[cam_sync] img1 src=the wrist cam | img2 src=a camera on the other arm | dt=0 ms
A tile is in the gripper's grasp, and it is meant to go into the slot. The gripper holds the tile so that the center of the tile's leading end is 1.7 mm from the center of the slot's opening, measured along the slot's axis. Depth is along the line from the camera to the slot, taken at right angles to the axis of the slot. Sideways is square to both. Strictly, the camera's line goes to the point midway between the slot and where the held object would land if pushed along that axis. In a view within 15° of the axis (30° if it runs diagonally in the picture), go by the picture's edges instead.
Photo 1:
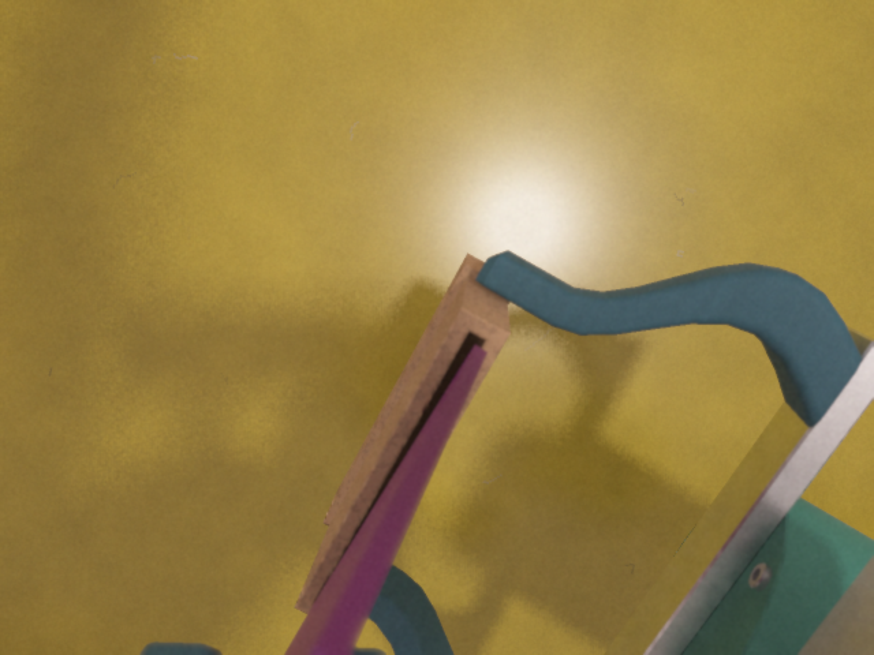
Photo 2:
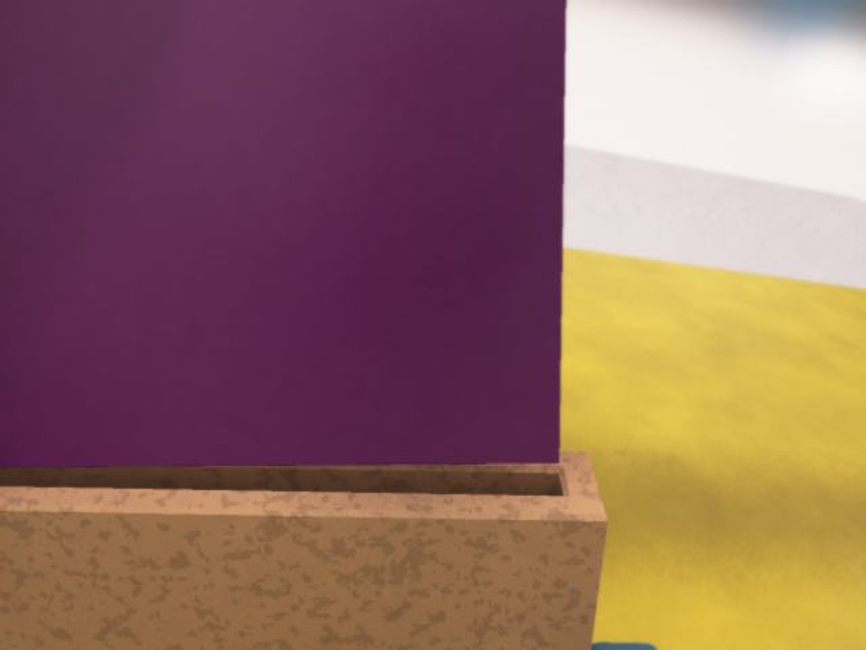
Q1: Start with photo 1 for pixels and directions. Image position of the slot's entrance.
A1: (395, 480)
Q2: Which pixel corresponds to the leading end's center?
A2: (395, 485)
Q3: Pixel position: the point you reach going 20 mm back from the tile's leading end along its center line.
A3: (364, 542)
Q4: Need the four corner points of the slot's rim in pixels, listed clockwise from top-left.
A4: (468, 331), (486, 340), (330, 612), (314, 604)
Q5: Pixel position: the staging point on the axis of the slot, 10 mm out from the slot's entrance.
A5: (388, 506)
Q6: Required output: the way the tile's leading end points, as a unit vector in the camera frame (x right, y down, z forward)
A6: [0.19, -0.23, 0.95]
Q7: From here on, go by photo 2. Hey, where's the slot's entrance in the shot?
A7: (204, 474)
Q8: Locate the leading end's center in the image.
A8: (199, 460)
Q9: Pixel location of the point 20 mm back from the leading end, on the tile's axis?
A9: (162, 230)
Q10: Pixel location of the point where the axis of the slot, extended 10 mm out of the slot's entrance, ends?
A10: (189, 374)
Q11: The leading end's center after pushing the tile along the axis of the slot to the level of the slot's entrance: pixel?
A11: (201, 476)
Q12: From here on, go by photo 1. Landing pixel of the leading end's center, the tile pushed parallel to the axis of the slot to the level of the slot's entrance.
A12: (396, 481)
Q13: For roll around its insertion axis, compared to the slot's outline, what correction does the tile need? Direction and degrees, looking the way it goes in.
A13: Counterclockwise 2°
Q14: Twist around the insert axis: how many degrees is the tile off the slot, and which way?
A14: 2°, clockwise
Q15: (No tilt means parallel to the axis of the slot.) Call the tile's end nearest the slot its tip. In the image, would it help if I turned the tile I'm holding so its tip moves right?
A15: No
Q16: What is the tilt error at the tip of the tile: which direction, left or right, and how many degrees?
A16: Right, 6°
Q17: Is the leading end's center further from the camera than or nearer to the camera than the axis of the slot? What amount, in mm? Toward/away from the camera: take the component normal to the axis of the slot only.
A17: 0 mm
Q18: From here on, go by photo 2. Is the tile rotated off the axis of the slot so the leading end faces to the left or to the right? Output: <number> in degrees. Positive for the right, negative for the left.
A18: 0
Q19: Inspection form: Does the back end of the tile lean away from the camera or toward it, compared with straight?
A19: The back end leans 7° away from the camera.
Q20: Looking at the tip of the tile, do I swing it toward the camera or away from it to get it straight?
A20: Away
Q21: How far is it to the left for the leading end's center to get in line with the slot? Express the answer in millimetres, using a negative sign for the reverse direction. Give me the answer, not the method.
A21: 0
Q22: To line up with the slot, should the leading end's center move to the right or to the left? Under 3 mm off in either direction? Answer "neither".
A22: neither
